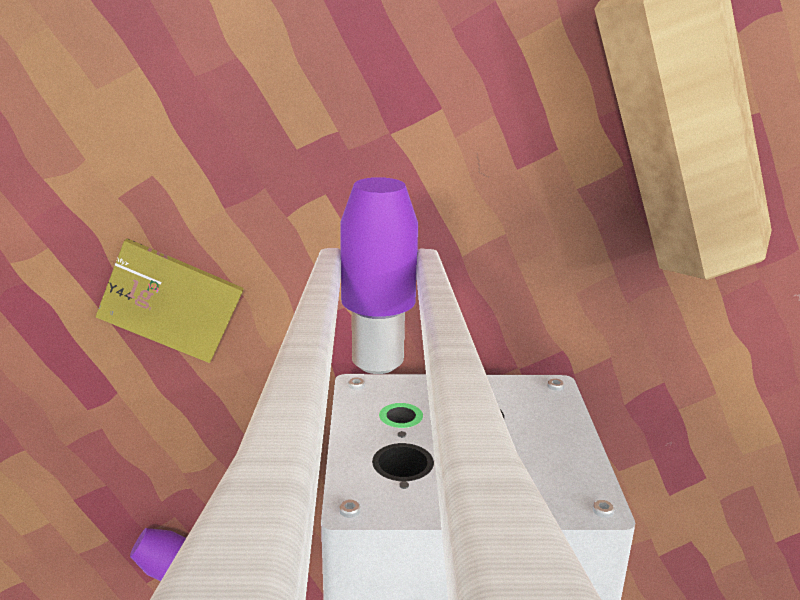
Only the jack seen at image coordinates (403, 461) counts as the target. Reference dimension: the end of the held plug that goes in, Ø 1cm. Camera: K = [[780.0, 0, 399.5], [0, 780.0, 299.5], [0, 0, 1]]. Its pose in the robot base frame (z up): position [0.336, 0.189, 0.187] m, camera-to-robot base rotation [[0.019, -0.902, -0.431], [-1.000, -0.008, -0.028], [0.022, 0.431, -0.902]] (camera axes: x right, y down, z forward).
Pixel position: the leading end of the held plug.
(377, 364)
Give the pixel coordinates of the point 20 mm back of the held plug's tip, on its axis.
(378, 270)
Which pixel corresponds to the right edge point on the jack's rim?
(427, 462)
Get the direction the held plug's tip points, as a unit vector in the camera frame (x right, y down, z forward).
[-0.02, 0.90, 0.43]
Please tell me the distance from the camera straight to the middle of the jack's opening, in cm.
17.3 cm
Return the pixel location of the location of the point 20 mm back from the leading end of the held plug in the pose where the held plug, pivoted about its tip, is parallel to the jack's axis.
(378, 270)
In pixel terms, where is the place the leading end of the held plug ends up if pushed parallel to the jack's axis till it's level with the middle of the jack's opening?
(376, 478)
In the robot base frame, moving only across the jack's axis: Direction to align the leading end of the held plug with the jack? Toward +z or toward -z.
-z
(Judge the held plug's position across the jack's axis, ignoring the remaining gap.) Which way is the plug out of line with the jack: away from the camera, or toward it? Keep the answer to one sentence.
It is out of line toward the camera.
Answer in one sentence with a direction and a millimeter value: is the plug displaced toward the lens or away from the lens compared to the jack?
It is displaced 6.0 mm toward the lens.
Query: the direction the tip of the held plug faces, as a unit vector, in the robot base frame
[-1.00, 0.00, 0.00]
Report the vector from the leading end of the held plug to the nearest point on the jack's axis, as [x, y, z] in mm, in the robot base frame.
[0.0, -5.6, -5.9]
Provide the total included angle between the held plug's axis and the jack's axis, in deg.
0°
